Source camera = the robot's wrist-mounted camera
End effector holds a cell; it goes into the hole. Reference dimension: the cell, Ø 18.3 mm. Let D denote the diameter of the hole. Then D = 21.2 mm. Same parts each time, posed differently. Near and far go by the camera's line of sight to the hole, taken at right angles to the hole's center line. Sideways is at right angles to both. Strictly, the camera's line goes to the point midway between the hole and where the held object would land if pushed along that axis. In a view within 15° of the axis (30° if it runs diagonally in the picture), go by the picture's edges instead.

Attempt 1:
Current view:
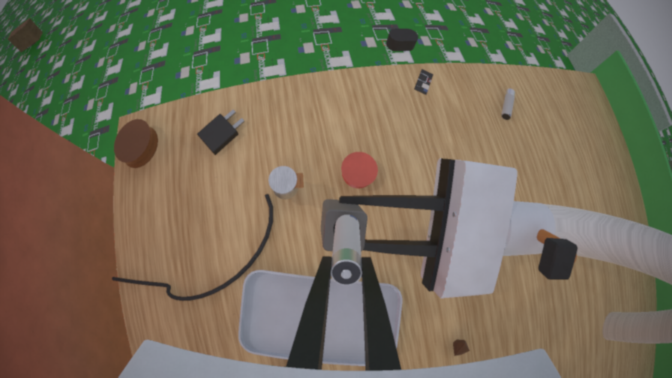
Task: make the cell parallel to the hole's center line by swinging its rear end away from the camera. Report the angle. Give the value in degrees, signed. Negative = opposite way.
-6.5
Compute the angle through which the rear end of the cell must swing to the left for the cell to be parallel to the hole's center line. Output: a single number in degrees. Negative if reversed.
-11.0
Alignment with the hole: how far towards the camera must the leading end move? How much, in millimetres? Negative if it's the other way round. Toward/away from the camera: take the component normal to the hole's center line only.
-3.2
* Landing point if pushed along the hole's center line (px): (346, 224)
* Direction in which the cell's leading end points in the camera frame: [0.04, -0.31, 0.95]
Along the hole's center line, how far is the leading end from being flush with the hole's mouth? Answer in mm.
Hard to tell at this size: about 0 to 17 mm. A closer look would settle it.

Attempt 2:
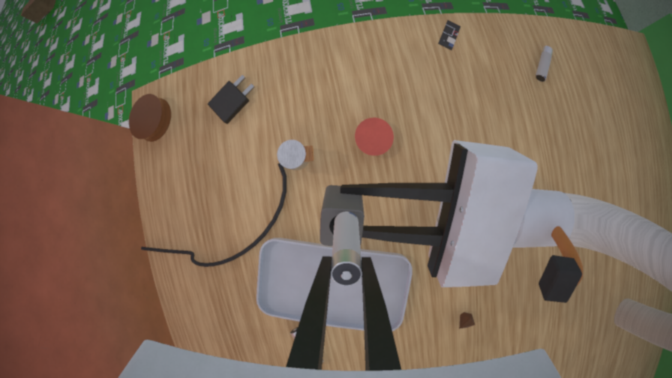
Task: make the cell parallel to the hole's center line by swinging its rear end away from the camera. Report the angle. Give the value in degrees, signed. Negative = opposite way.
+0.9
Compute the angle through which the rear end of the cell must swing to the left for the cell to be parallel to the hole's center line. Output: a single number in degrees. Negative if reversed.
+0.7
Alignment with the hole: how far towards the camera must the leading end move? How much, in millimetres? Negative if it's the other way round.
-4.3
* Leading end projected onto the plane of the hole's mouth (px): (346, 221)
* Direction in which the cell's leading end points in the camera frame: [0.03, -0.37, 0.93]
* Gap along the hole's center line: 0.3 mm

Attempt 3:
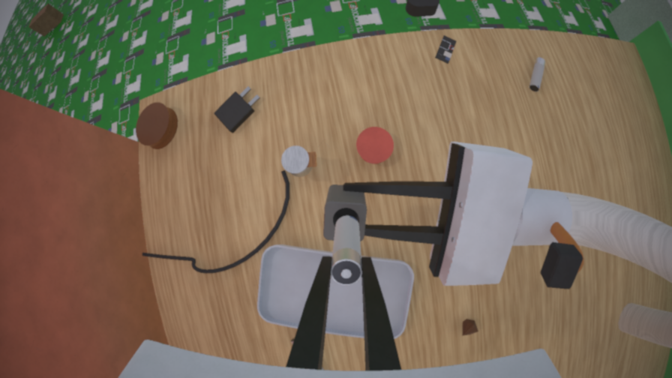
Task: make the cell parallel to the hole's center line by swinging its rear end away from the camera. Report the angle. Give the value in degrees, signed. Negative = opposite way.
0.0
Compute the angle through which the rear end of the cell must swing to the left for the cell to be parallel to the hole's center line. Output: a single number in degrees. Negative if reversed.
0.0
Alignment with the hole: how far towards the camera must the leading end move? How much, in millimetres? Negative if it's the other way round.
+1.9
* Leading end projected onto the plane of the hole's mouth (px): (347, 222)
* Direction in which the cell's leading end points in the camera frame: [0.04, -0.30, 0.95]
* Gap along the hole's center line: 7.8 mm

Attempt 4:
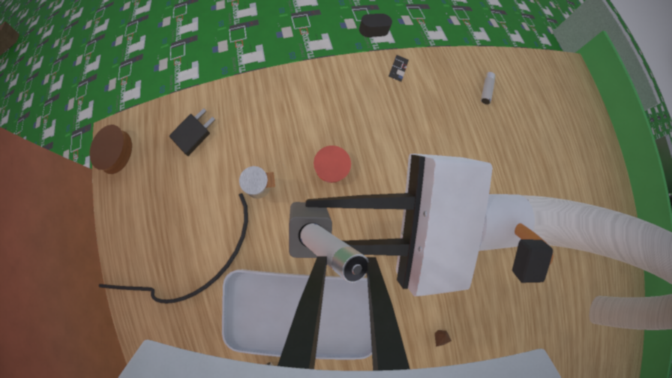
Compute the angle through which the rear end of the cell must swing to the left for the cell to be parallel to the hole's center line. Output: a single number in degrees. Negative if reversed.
+20.4
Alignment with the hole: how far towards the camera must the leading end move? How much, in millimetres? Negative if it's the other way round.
-1.9
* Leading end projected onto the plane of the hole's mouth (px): (311, 233)
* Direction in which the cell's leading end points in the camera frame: [-0.47, -0.17, 0.87]
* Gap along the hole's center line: 3.3 mm

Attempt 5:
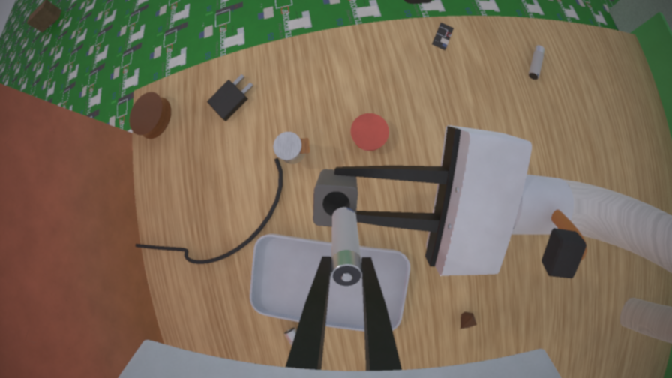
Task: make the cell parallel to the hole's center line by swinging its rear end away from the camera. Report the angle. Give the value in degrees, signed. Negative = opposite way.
-7.7
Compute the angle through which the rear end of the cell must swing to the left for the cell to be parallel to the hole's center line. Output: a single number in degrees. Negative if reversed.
+3.1
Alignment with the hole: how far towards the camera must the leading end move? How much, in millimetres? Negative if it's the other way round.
+8.8
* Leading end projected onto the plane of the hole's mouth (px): (344, 215)
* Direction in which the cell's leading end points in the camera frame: [0.00, -0.44, 0.90]
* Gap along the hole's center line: 3.6 mm

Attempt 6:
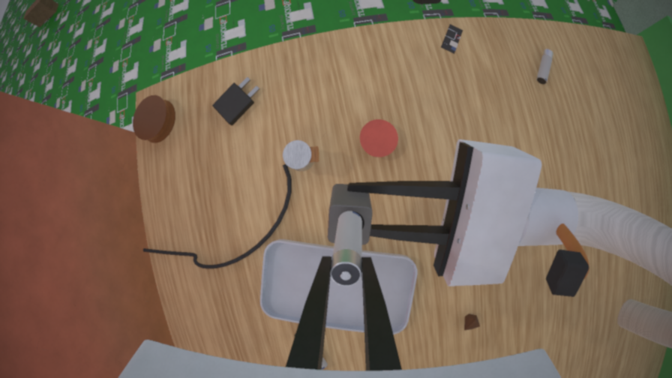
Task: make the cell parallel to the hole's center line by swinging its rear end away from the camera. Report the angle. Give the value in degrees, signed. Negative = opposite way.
-1.4
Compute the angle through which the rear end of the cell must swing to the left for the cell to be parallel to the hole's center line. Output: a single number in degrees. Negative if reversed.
-2.0
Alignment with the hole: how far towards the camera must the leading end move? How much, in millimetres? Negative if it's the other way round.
-2.4
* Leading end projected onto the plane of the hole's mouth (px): (349, 220)
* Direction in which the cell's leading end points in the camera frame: [0.08, -0.38, 0.92]
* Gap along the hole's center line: 1.4 mm

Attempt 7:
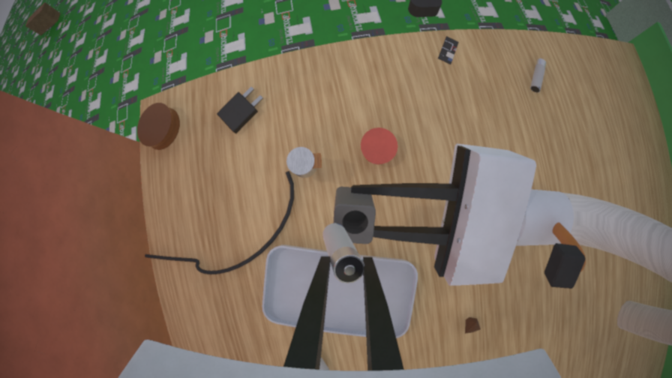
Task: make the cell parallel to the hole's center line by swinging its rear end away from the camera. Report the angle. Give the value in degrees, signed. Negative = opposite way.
+8.1
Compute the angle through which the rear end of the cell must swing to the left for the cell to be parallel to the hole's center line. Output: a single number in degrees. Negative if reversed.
+9.8
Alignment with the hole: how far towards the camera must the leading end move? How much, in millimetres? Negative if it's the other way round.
+5.5
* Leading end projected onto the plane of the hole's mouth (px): (334, 228)
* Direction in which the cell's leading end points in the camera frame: [-0.14, -0.17, 0.98]
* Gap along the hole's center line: 10.6 mm
